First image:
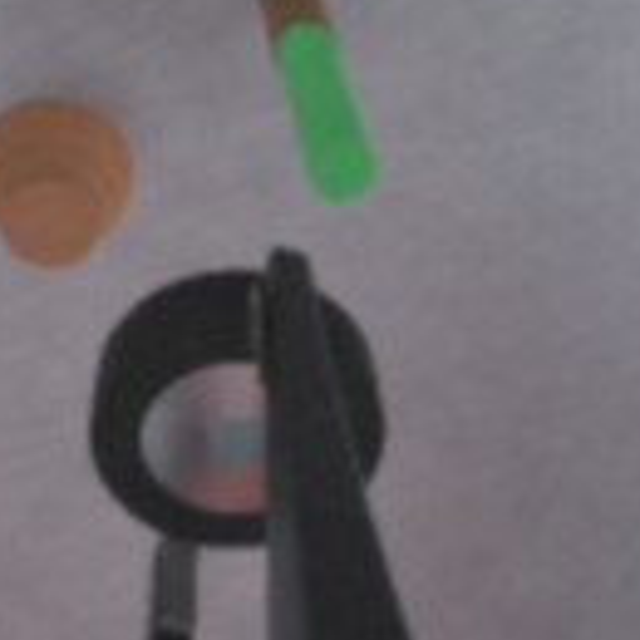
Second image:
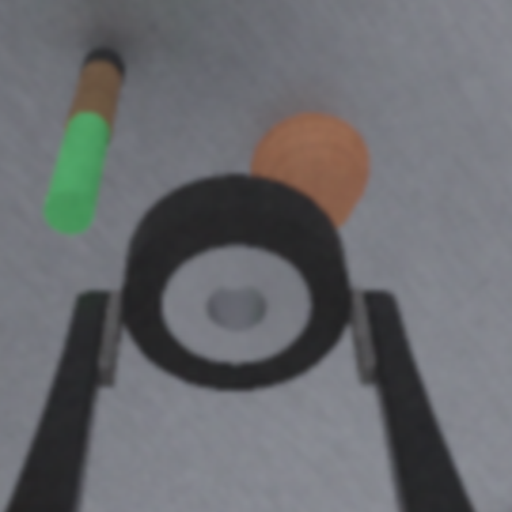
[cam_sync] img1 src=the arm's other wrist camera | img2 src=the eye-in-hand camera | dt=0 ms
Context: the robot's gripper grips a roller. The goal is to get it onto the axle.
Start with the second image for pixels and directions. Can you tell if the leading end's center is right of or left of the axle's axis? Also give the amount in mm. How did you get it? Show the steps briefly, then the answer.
Leading end at [235, 266], axle at [68, 212]
Gap along the axis ≈ 10.8 mm
Pushed straight on, it lands at [234, 237]
Its miss has a component of 166.7 px right
Scale that way ≈ 5.31 px/mm
Offset = 166.7 / 5.31 = 31.4 mm
Answer: 31.4 mm right
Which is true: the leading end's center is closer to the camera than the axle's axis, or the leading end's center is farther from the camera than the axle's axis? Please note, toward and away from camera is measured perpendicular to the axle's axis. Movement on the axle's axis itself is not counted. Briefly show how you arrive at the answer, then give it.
The second image: leading end at [235, 266], axle at [68, 212]
The first image: leading end at [235, 387], axle at [341, 171]
Let g be the gap along the axis, d the offset away from the second image's camera, and s the offset to the right in the second image
s ≈ 31.4 mm
In the second image it looks 2.0 mm out along the axis: 0.48 g + 0.86 d - 0.16 s = 2.0
In the first image it looks 24.0 mm out along the axis: 0.5 g - 0.59 d + 0.63 s = 24.0
Solving: g = 10.9 mm, d = 2.1 mm
Answer: farther
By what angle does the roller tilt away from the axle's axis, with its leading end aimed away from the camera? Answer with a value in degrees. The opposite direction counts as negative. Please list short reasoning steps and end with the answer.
Leading end at [235, 266]
10 mm back along its center line: [236, 299]
If it were straight, that would be at [237, 296]
The difference has a component of 3.8 px farther from the camera
At about 4.84 px/mm, that's 3.8 / 4.84 = 0.8 mm
Its rear end leans asin(0.8 / 10) = 5° that way, so its leading end points closer to the camera
Answer: -5
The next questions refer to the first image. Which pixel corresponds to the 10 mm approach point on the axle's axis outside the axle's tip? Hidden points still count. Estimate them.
[353, 209]
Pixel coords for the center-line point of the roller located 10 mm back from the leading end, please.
[237, 431]
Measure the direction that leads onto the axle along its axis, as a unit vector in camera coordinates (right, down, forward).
[-0.08, -0.66, 0.75]
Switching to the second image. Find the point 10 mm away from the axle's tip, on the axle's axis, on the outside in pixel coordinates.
[62, 238]
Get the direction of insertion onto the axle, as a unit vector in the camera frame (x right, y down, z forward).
[-0.04, -0.56, 0.83]
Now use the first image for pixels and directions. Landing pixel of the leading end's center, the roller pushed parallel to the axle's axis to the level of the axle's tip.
[229, 342]
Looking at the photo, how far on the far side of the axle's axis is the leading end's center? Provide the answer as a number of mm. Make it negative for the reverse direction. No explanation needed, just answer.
24.0
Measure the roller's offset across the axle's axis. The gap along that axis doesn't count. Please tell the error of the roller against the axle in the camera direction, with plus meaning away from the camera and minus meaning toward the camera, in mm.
+24.0 mm
